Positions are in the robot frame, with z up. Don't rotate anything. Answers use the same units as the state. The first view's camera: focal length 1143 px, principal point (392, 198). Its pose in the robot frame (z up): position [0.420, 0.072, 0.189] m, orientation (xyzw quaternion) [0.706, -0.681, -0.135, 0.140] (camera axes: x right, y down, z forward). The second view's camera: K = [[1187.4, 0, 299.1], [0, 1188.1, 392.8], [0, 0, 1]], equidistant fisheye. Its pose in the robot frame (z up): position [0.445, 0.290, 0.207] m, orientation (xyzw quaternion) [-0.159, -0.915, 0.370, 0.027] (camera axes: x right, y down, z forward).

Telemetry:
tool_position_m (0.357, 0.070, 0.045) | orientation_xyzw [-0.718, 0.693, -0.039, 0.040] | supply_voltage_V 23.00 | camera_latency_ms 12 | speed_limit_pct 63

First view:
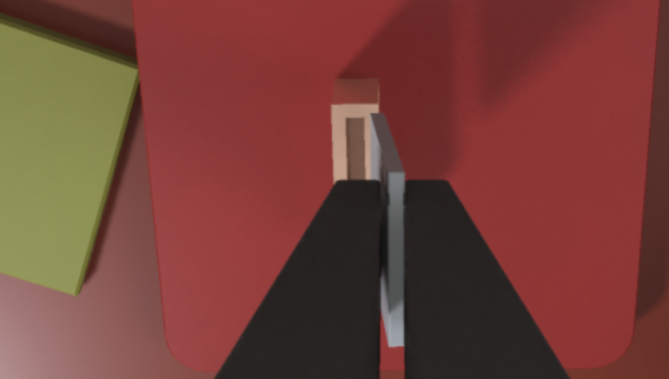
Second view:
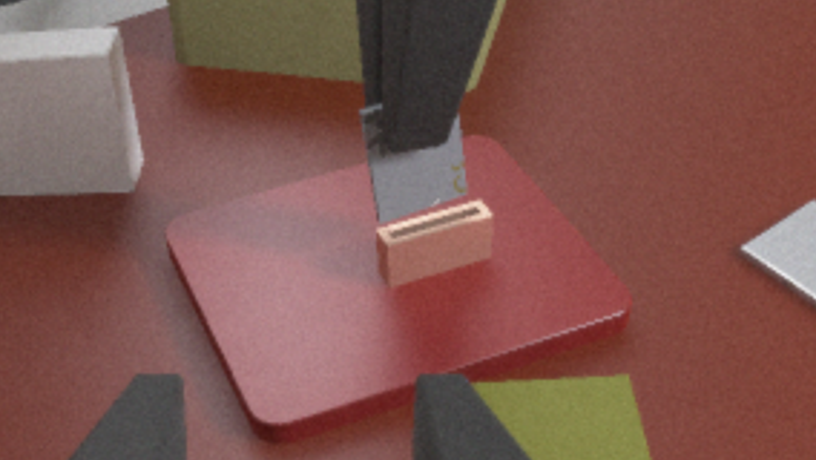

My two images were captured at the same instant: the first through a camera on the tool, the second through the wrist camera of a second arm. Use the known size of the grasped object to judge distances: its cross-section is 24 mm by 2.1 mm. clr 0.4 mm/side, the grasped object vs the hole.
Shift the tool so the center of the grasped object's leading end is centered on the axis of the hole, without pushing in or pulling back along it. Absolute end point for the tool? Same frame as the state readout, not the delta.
(0.355, 0.073, 0.045)
